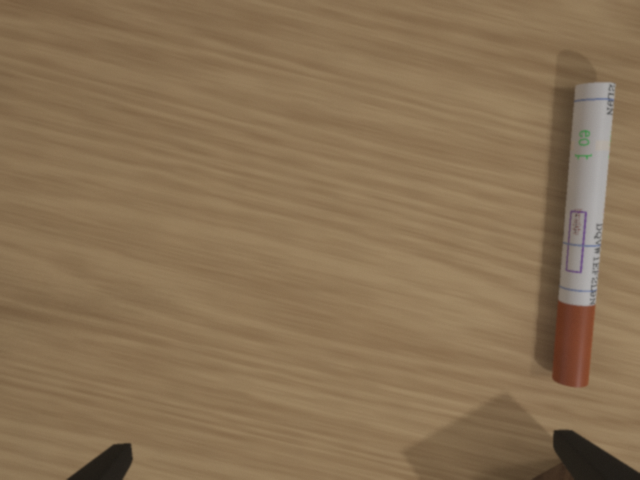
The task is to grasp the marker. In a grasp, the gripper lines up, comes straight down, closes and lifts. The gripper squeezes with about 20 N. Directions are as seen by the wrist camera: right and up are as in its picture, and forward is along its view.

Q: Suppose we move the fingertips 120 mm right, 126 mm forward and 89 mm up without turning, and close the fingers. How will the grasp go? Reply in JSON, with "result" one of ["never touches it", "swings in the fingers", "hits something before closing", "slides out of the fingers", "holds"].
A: {"result": "holds"}
